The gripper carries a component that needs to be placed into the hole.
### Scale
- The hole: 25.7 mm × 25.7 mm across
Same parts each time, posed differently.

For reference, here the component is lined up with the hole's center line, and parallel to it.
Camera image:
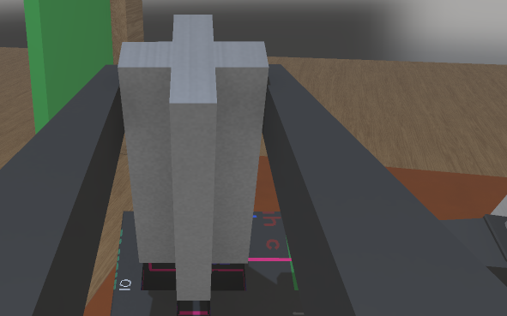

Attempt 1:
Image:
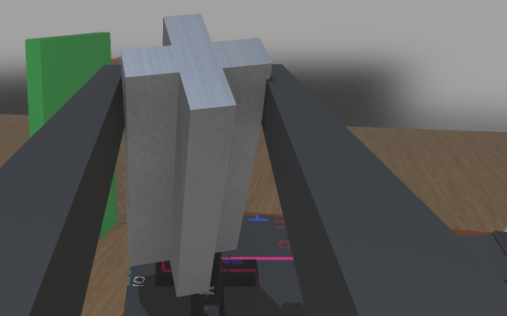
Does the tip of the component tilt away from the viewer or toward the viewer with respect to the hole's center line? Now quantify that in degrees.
9.3° away
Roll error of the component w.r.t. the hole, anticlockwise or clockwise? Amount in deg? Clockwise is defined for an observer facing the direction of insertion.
12.2° anticlockwise
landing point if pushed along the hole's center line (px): (182, 275)
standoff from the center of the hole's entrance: 1.14 cm

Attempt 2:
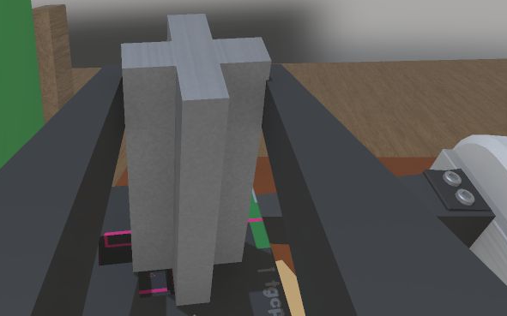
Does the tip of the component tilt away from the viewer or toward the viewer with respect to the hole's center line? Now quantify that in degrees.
0.0°
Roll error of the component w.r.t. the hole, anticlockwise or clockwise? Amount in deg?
0.7° clockwise
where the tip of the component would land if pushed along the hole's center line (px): (186, 255)
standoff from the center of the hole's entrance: 0.08 cm

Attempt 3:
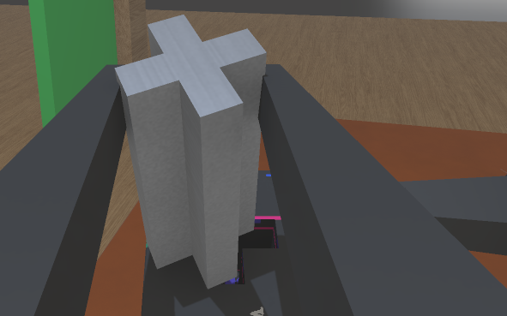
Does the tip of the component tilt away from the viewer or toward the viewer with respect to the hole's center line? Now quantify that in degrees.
0.3° away
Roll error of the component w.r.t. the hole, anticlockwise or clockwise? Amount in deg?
22.4° anticlockwise
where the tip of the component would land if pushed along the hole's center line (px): (200, 242)
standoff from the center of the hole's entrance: 0.29 cm

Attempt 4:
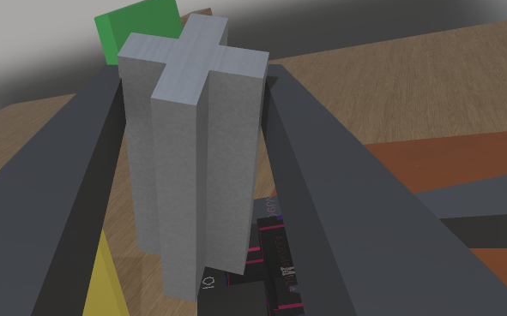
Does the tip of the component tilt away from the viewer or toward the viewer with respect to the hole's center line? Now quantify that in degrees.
5.3° away
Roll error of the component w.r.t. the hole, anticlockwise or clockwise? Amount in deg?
14.3° clockwise
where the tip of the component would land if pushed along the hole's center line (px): (199, 261)
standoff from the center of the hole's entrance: 0.52 cm
